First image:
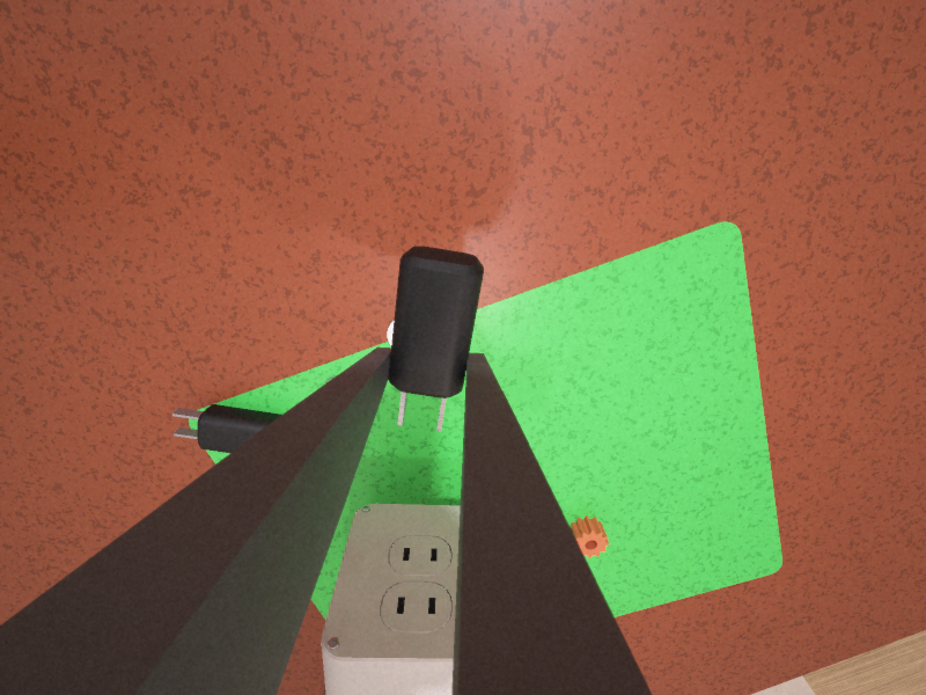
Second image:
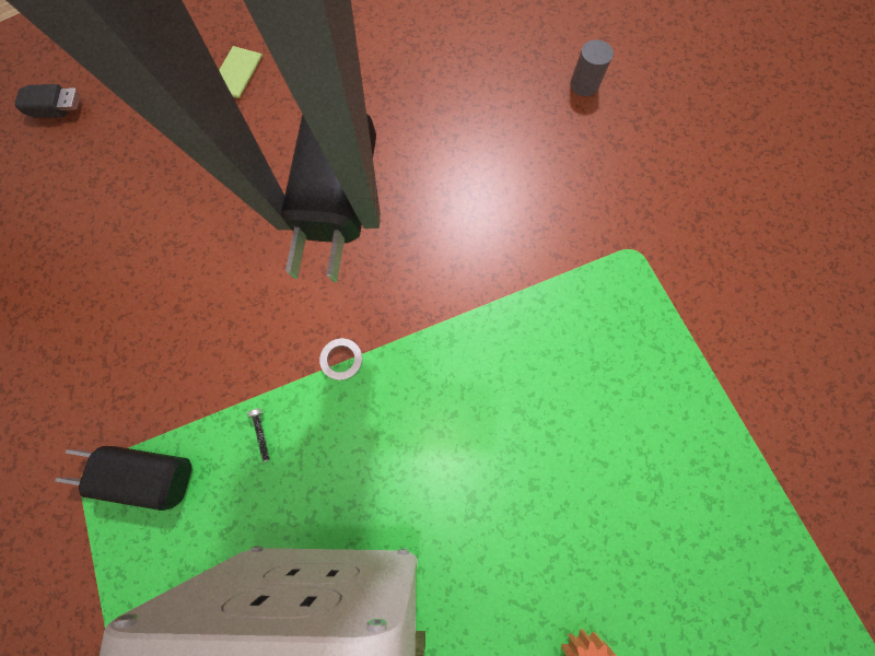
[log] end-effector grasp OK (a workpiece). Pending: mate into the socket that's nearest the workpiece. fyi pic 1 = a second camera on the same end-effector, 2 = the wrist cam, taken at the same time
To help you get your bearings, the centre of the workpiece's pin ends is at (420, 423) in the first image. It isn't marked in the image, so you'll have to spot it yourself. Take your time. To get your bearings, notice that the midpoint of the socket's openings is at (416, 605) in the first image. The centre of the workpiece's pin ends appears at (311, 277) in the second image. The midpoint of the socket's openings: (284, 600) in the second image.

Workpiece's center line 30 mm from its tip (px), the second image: (328, 190)
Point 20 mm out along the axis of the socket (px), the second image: (292, 517)
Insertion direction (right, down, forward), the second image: [-0.01, 0.96, -0.27]
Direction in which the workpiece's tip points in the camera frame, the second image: [-0.11, 0.97, -0.23]
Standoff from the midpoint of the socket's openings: 88.7 mm
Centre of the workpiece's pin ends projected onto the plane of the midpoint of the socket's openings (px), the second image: (279, 605)
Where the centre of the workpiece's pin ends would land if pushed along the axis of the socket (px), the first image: (415, 613)
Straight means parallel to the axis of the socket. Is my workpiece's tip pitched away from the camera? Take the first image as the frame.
Yes.
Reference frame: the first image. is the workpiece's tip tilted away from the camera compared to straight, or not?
yes
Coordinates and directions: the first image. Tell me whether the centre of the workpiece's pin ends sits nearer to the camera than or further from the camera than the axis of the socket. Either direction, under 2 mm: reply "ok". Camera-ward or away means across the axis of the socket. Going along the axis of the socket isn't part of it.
Nearer
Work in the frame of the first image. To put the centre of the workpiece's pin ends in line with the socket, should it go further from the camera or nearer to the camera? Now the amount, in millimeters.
Further, 3.7 mm
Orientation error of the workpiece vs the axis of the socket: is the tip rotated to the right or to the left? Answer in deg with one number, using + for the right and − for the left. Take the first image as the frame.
-6
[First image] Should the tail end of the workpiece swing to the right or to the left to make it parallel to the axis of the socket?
Left
